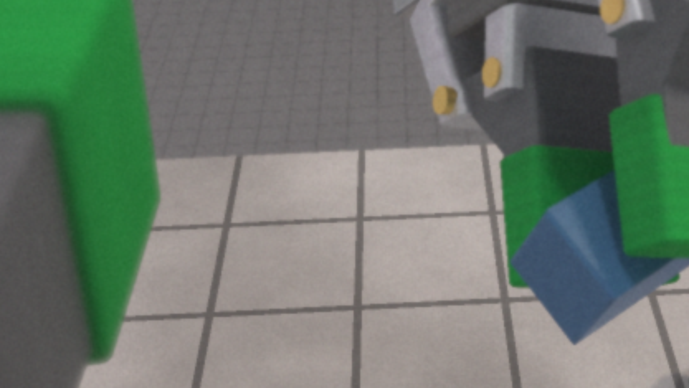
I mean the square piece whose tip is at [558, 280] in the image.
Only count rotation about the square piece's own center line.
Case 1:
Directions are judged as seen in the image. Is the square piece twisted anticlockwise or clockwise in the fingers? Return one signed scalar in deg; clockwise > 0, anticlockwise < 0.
-20.6
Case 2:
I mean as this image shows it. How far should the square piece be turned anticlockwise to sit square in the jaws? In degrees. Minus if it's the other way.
-20.6
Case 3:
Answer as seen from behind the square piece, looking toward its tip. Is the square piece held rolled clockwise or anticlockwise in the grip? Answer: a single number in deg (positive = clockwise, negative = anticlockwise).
20.6
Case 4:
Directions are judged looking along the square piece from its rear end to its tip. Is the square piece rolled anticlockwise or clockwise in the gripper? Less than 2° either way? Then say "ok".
Clockwise
